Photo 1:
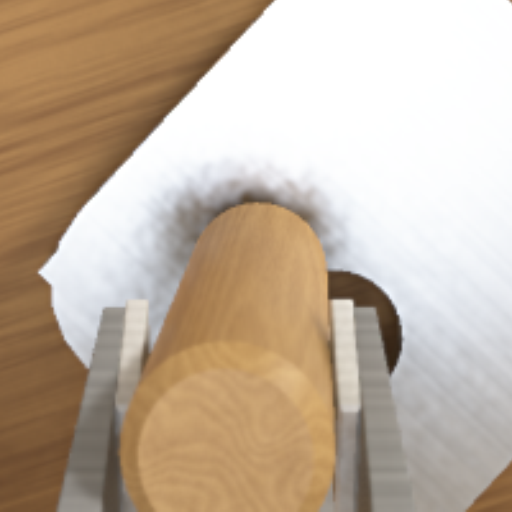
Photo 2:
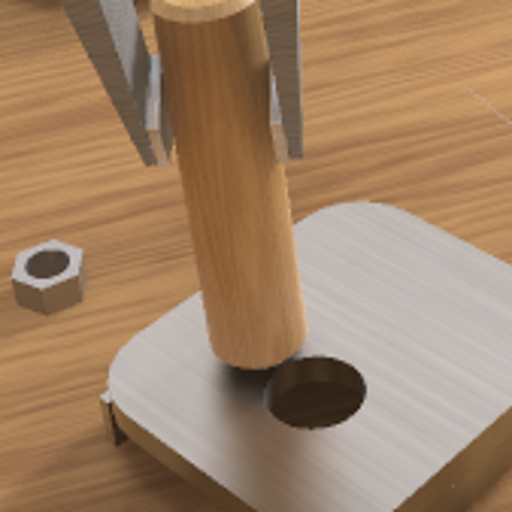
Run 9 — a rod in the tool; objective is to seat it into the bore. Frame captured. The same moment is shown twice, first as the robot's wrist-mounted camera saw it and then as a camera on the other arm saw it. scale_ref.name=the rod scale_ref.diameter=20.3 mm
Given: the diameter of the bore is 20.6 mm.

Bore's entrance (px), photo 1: (335, 337)
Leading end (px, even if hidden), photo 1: (259, 268)
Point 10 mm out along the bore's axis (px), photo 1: (338, 358)
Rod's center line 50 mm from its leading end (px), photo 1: (243, 360)
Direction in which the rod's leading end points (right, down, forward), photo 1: [0.04, 0.05, 1.00]
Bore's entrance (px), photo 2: (315, 391)
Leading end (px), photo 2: (259, 342)
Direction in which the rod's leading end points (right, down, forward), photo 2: [0.12, 0.89, 0.44]
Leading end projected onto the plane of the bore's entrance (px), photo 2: (261, 355)
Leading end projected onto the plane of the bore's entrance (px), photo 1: (259, 263)
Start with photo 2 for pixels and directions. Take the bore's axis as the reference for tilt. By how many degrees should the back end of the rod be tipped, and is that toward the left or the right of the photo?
2°, toward the right.
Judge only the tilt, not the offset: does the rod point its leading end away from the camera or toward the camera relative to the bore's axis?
Toward
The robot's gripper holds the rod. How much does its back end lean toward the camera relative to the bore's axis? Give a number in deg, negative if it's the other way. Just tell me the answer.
-3
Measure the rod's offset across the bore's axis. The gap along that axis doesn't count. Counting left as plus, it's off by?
10.1 mm
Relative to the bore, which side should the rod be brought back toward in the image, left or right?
Right
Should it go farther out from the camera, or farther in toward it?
Farther in toward the camera, 12.6 mm.
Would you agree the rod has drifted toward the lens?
No
